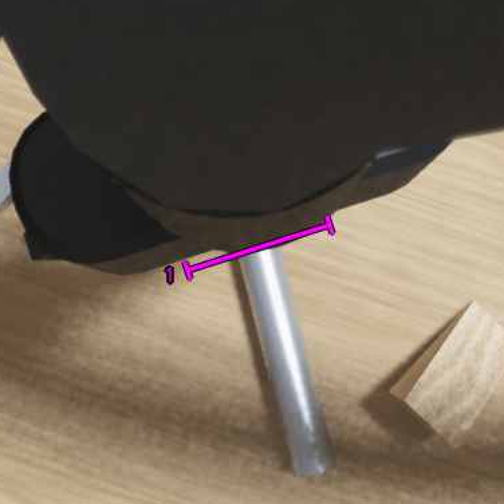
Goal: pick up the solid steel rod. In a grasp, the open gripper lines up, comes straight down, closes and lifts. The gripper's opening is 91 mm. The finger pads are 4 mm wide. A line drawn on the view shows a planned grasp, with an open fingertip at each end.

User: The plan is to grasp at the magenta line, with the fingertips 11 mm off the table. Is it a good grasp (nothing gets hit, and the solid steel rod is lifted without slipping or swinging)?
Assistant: No.
